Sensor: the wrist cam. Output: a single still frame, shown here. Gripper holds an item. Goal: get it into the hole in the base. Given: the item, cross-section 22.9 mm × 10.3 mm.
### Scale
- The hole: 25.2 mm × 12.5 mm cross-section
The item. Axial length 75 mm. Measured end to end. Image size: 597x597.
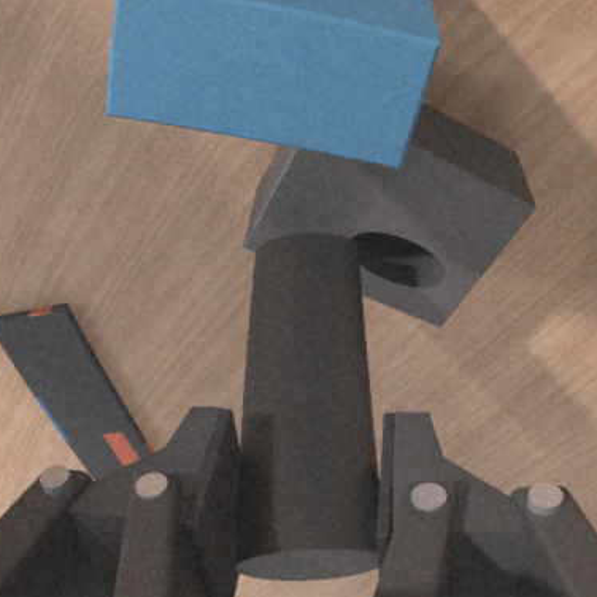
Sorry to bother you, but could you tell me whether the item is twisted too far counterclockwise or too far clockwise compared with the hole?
Counterclockwise
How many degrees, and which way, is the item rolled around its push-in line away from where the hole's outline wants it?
30° counterclockwise.
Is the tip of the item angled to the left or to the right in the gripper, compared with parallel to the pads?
Left
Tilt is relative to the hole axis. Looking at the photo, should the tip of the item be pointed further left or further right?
It should be pointed further right.
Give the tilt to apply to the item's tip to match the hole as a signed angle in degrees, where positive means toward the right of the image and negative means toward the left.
+3°
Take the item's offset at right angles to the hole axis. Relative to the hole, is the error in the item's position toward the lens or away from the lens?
Toward the lens
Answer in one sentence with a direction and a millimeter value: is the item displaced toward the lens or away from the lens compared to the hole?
It is displaced 7.1 mm toward the lens.
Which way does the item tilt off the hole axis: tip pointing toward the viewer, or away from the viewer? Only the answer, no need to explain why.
Toward
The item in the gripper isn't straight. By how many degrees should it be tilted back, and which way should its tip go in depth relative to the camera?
2°, tip away from the camera
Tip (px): [306, 251]
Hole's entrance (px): [398, 260]
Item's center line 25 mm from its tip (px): [306, 331]
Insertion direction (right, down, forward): [-0.08, -0.66, 0.75]
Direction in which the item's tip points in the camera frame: [-0.13, -0.69, 0.71]
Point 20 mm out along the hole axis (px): [401, 316]
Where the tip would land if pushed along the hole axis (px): [308, 234]
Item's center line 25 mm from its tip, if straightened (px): [299, 327]
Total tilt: 4 deg
